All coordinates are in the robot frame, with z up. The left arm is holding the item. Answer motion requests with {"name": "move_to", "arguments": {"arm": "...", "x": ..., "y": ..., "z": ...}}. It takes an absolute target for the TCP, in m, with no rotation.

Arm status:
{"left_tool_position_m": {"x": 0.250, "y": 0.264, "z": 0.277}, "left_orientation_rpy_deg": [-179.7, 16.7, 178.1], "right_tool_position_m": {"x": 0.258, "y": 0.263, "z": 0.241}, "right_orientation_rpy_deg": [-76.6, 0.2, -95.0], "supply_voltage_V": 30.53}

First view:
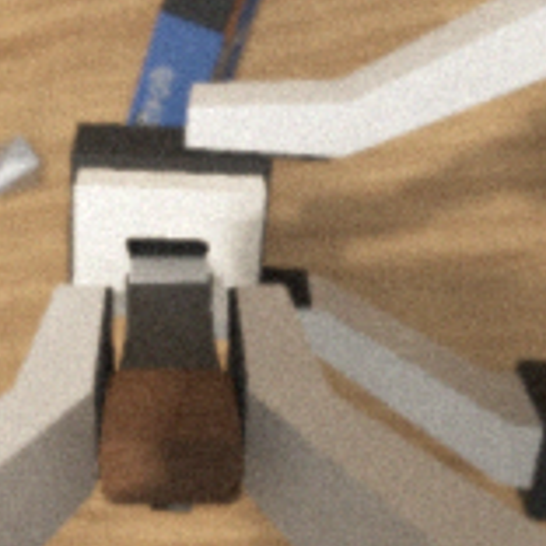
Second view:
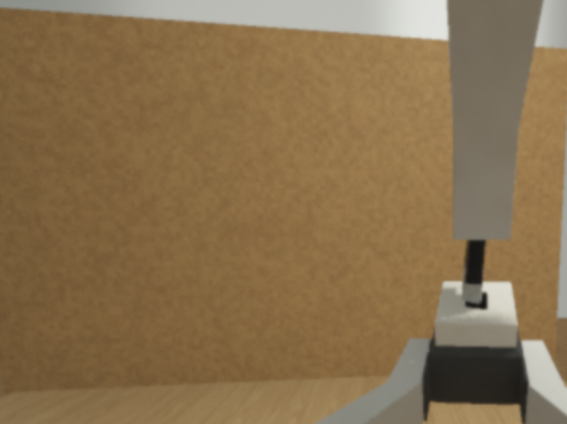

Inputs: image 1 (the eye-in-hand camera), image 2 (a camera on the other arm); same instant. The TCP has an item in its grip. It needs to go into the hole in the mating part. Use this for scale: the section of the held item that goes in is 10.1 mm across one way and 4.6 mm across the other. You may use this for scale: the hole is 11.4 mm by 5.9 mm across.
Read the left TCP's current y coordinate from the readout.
0.264
